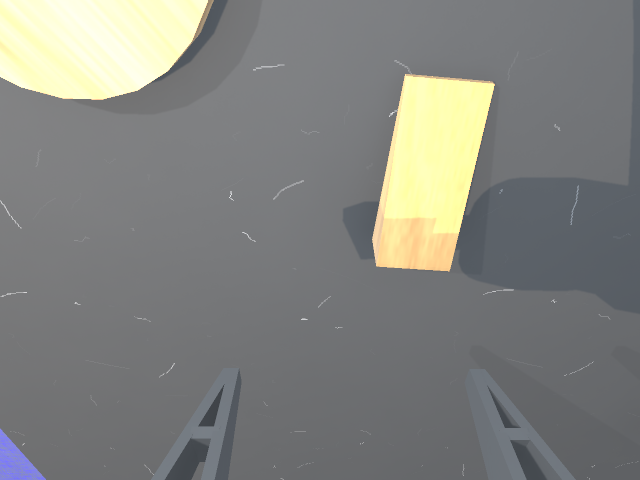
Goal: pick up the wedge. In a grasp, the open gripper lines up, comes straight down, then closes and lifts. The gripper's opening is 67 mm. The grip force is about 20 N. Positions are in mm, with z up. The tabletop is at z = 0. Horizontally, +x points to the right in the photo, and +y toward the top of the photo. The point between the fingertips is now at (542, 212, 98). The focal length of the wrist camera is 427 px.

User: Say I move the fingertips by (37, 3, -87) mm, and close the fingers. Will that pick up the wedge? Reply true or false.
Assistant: true

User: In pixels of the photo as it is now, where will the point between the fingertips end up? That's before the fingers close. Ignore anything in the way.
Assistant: (425, 206)

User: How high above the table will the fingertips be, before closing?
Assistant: 12 mm

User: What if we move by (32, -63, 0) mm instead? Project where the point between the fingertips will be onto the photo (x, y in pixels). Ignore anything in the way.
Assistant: (427, 473)
